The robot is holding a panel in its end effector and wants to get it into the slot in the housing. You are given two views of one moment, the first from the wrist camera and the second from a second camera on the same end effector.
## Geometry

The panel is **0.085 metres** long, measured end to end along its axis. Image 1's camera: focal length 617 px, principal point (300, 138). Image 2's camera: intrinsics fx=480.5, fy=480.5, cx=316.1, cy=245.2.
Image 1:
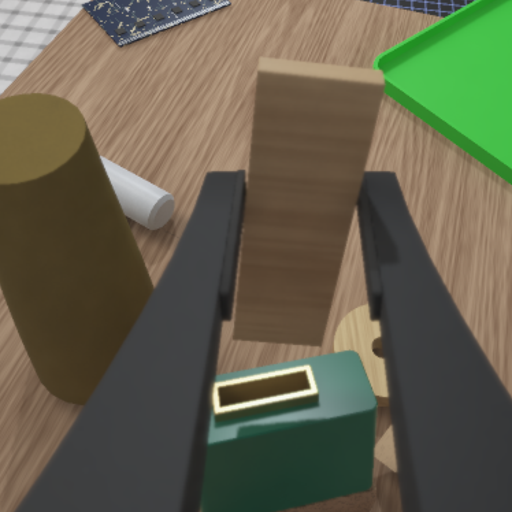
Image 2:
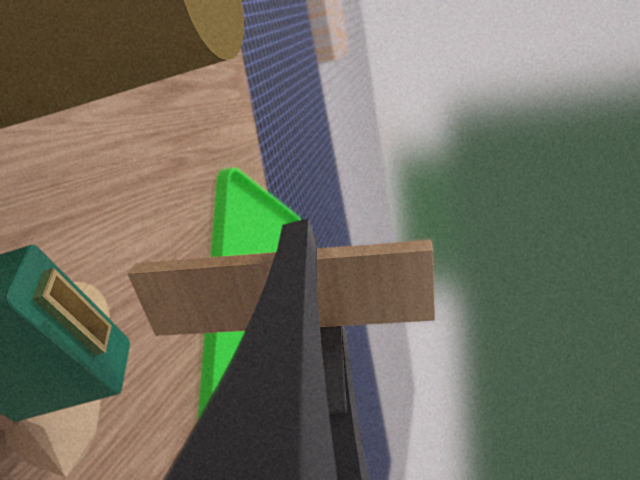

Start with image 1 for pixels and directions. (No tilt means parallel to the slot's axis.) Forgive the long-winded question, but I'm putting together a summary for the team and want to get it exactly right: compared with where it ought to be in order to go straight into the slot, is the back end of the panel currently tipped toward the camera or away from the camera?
Toward
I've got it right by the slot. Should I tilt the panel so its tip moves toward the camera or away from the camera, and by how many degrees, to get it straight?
Tip toward the camera, 10°
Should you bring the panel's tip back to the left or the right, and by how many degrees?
The right, 7°
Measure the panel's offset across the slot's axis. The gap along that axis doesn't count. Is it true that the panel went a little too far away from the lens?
Yes
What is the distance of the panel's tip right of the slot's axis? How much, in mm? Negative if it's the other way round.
4.5
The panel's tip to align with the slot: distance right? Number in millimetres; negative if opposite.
-4.5
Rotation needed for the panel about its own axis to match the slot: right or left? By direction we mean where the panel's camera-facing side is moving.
right
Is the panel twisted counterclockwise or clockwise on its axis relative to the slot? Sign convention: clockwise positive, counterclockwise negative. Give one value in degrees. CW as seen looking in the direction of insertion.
13
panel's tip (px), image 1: (277, 335)
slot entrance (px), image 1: (264, 388)
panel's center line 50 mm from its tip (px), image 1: (299, 204)
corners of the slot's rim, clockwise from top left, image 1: (216, 386), (306, 369), (312, 389), (219, 408)
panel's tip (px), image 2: (144, 300)
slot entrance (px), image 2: (81, 311)
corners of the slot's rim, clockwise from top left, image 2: (56, 275), (108, 326), (104, 345), (49, 294)
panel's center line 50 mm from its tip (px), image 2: (306, 289)
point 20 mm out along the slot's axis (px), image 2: (143, 293)
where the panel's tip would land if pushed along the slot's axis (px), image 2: (92, 315)
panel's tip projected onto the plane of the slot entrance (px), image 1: (279, 379)
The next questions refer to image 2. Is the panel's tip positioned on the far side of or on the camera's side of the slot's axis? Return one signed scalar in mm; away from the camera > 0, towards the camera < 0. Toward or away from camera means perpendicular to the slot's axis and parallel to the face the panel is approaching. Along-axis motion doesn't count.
4.8
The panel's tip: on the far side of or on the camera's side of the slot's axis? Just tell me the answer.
far side
